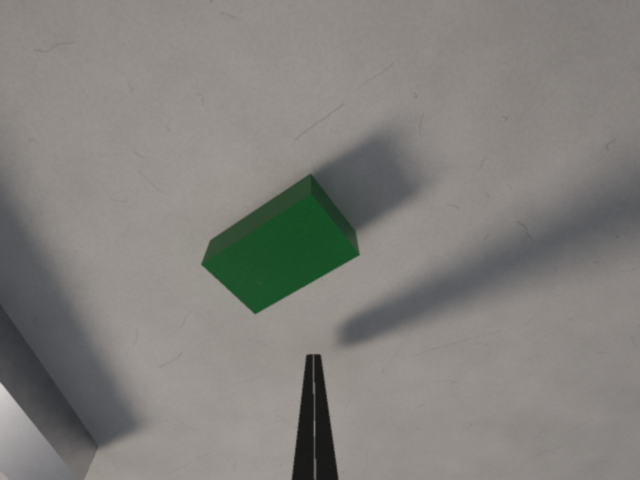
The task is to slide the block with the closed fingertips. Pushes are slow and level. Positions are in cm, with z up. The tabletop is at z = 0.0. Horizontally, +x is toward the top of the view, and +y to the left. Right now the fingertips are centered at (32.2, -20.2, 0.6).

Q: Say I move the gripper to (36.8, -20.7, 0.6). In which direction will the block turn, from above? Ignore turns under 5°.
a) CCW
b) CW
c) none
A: a

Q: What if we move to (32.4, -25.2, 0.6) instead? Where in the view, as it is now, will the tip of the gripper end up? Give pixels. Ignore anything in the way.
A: (473, 358)

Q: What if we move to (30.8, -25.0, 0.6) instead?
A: (455, 389)

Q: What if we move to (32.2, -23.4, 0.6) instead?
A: (413, 362)
